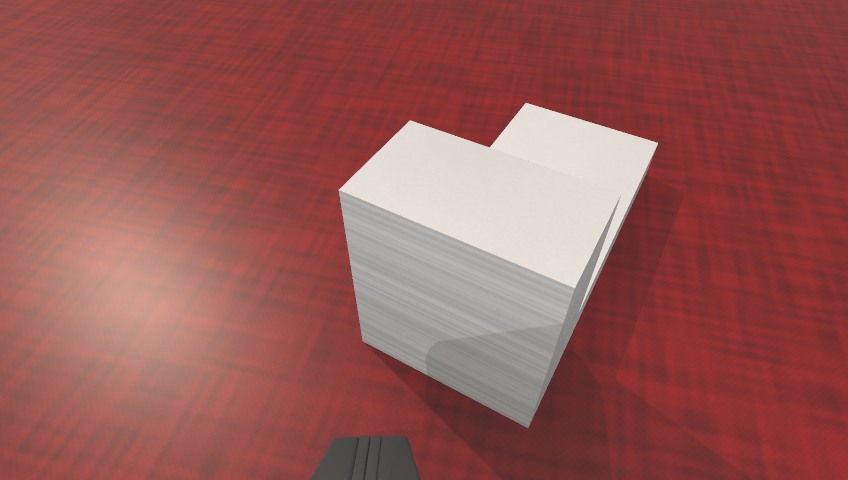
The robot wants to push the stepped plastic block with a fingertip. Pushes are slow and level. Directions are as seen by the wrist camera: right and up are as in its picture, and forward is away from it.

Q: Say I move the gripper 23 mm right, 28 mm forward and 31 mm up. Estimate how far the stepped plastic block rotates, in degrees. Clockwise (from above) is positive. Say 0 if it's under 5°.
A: 0

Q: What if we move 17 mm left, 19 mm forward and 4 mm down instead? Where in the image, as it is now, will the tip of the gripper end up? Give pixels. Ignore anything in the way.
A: (309, 431)

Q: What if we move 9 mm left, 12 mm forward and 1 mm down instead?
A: (335, 430)
